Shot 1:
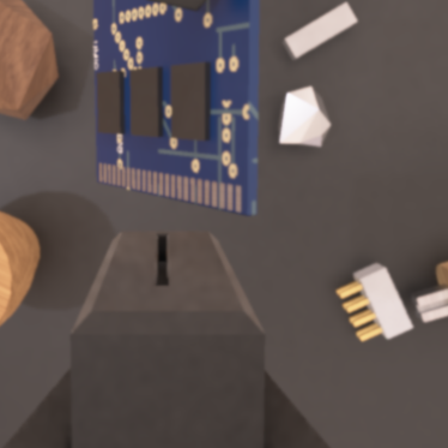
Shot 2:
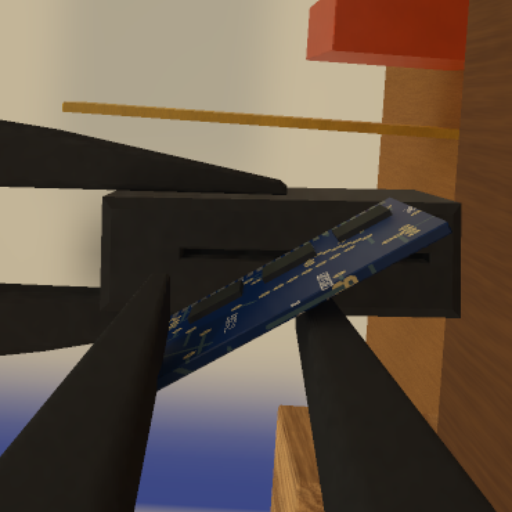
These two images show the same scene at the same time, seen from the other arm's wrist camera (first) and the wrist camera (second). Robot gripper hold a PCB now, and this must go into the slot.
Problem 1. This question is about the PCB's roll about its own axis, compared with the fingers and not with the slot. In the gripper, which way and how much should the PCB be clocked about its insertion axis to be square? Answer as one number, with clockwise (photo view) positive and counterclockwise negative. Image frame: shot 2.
30°

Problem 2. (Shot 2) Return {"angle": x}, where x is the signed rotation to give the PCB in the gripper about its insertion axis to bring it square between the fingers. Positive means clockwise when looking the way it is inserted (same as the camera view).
{"angle": 30}
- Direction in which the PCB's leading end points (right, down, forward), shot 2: [0.05, 0.04, 1.00]
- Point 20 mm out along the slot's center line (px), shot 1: (162, 142)

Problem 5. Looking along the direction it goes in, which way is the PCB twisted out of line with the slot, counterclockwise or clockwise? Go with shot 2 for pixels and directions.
It's twisted 30° counterclockwise out of line.

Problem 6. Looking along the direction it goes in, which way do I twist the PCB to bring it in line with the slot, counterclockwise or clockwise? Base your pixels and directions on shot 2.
Twist it 30° clockwise.
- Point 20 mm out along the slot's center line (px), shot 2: (314, 272)
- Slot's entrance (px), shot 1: (162, 254)
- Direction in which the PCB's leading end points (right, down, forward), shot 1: [0.01, 0.99, 0.14]
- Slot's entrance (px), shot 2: (305, 255)
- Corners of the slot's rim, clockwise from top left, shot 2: (182, 248), (428, 253), (428, 263), (182, 258)
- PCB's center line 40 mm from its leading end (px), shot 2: (278, 305)
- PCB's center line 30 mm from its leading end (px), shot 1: (161, 13)

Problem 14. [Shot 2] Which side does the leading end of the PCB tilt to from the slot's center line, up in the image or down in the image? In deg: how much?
0°

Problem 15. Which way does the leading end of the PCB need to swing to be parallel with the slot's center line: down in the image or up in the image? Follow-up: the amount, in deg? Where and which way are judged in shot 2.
0°
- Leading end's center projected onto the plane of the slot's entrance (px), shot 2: (272, 255)
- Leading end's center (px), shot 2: (275, 263)

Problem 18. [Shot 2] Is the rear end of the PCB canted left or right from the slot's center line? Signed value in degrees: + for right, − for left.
-2
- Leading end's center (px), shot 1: (162, 196)
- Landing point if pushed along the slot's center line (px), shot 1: (162, 261)

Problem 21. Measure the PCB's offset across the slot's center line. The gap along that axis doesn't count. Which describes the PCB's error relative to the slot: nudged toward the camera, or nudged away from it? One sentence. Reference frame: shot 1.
It's nudged toward the camera.

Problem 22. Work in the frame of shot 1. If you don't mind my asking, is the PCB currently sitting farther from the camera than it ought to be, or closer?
closer
